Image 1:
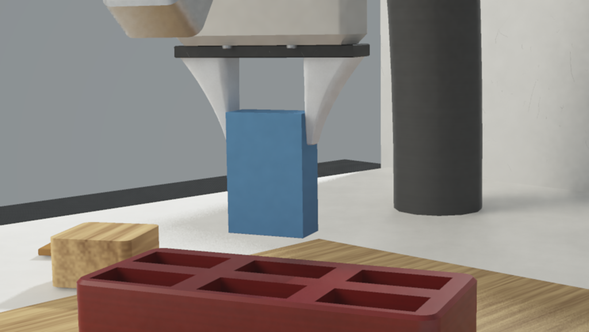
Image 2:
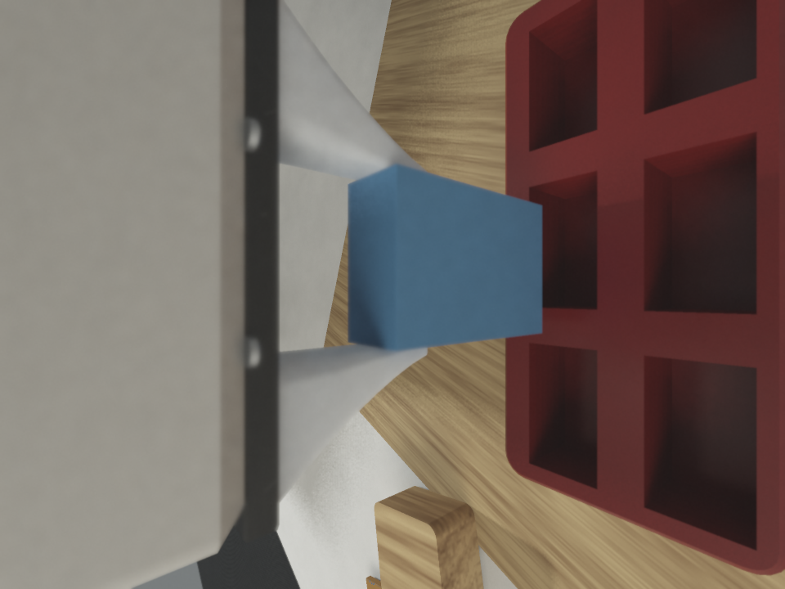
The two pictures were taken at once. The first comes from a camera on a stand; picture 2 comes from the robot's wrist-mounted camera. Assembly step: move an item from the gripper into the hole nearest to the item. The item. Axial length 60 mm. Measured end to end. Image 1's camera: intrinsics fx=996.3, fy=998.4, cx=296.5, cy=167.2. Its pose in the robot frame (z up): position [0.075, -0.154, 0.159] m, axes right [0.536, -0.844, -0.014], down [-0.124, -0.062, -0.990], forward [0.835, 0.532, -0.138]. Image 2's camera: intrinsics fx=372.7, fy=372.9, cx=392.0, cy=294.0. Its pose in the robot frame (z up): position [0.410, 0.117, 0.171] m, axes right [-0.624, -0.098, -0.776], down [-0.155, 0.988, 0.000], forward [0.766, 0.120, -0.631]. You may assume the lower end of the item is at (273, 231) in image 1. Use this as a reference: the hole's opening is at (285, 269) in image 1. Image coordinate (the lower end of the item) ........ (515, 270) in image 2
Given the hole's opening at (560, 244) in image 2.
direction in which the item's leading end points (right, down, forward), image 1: [0.01, 0.99, 0.14]
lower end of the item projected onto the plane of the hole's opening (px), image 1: (273, 264)
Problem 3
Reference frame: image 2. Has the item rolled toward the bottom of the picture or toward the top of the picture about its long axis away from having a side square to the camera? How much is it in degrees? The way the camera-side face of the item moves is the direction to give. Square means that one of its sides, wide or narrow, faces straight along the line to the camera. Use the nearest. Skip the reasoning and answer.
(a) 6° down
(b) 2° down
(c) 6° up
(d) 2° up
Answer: c
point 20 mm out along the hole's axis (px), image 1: (284, 229)
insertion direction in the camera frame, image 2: [0.78, 0.00, 0.63]
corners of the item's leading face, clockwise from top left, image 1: (228, 232), (245, 225), (318, 230), (303, 238)
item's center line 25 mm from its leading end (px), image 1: (272, 182)
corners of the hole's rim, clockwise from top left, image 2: (529, 187), (597, 170), (597, 309), (529, 307)
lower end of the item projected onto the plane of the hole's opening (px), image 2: (540, 272)
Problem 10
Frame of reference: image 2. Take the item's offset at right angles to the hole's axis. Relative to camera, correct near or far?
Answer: Near
